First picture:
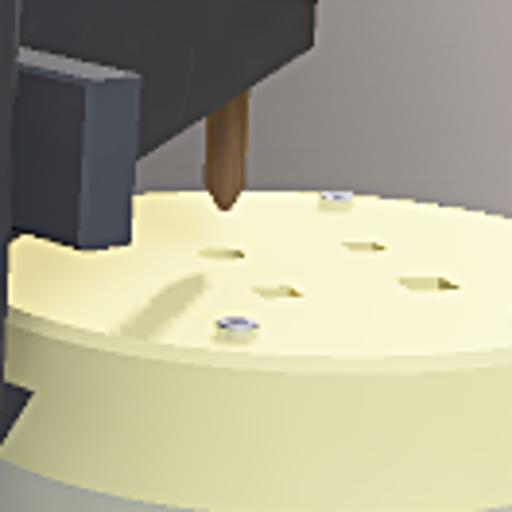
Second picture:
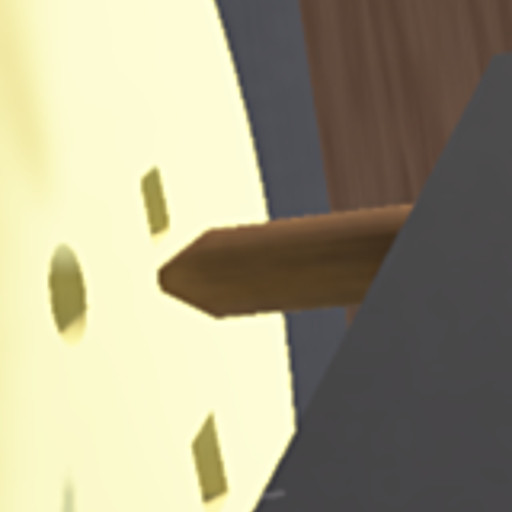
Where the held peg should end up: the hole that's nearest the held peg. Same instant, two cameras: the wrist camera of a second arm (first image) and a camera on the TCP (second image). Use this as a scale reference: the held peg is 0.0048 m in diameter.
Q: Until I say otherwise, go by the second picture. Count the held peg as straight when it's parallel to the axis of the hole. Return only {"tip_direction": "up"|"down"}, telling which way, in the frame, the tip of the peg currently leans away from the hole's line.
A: {"tip_direction": "up"}
